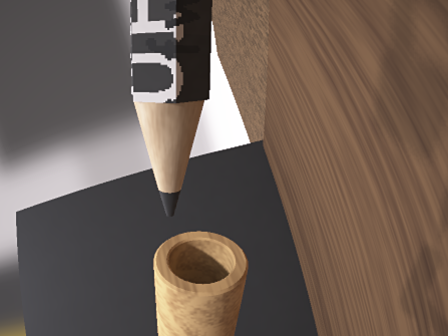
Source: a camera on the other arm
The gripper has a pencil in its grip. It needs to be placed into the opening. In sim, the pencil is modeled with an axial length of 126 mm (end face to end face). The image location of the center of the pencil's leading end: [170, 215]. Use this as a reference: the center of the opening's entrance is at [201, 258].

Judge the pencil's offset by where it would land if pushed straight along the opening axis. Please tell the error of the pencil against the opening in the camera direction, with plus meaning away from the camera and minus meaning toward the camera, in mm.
-3.6 mm
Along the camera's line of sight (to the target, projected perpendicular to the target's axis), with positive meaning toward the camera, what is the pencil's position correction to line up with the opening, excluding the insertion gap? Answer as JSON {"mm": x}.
{"mm": -3.6}
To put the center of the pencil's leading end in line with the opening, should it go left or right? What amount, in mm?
right, 4.8 mm
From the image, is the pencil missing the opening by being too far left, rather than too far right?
Yes
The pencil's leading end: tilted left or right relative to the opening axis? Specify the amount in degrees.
right, 1°
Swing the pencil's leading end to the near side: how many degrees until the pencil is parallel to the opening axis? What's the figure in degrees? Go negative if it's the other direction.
-7
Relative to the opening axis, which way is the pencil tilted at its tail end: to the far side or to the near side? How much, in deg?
far side, 7°
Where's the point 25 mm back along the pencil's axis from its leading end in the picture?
[169, 22]
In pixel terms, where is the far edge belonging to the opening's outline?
[200, 238]
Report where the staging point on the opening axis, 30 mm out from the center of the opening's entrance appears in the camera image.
[212, 71]
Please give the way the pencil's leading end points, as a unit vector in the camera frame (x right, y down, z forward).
[-0.01, 0.85, 0.53]
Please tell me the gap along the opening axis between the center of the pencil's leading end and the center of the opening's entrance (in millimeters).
11.2 mm
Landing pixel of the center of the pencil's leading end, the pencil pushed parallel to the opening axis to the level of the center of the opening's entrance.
[170, 273]
